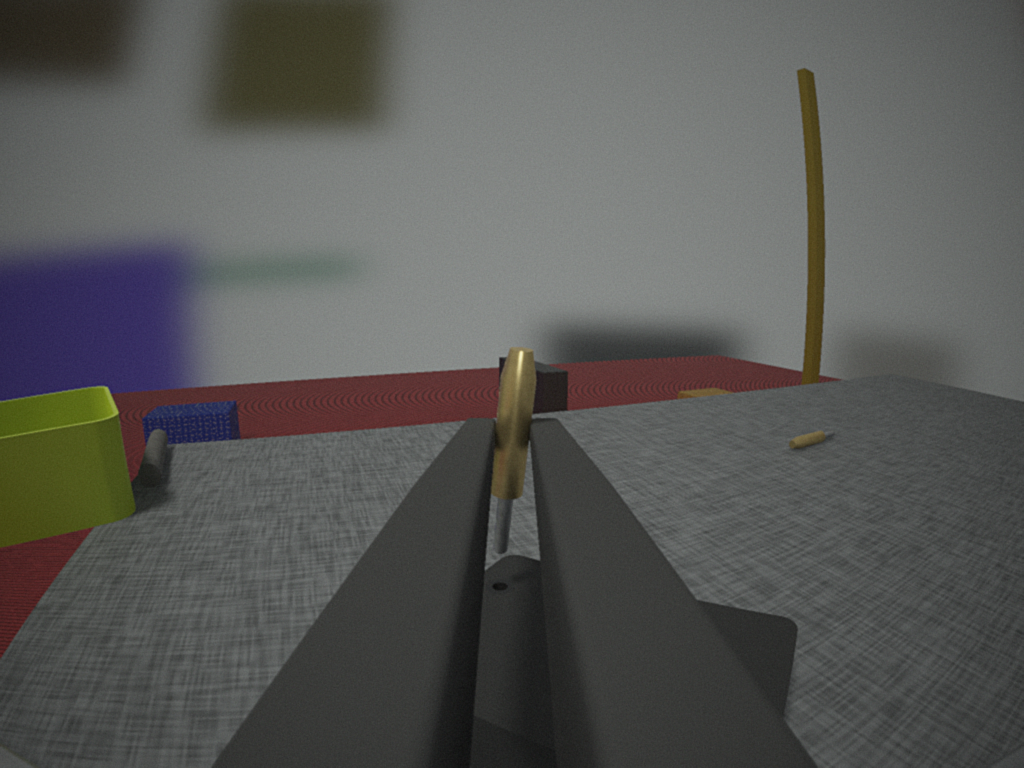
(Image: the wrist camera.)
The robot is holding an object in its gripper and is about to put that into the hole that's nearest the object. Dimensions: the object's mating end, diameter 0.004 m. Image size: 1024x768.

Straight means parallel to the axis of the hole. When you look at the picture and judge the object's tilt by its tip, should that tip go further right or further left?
The tip should go further right.
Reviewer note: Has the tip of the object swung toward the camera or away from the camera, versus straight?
The tip has swung 5° away from the camera.
